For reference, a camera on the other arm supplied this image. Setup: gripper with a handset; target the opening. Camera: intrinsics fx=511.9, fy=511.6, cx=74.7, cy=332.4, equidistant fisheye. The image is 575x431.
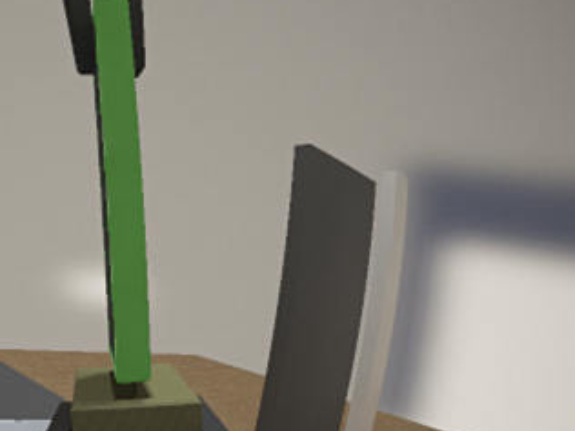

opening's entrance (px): (127, 381)
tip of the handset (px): (127, 364)
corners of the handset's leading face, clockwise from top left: (110, 352), (133, 350), (149, 381), (118, 383)
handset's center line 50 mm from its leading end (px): (120, 221)
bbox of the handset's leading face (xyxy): [110, 350, 149, 383]
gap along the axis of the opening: 6.7 mm
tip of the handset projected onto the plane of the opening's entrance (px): (128, 383)
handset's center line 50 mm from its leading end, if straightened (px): (120, 222)

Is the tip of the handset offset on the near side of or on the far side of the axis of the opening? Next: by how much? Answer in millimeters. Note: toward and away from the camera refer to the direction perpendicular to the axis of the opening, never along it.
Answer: Can't tell exactly from this view: probably between 6.0 mm to the near side and 7.0 mm to the far side. I'd look again from closer, or from another side.

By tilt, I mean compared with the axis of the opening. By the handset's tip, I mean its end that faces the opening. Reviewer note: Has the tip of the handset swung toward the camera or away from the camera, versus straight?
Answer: The tip has swung 2° away from the camera.

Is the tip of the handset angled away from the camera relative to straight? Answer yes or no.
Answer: yes

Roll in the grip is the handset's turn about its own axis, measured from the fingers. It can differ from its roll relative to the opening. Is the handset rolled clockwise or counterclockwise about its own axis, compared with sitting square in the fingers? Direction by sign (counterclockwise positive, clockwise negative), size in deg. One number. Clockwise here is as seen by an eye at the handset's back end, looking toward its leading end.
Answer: -13
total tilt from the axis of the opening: 2 degrees
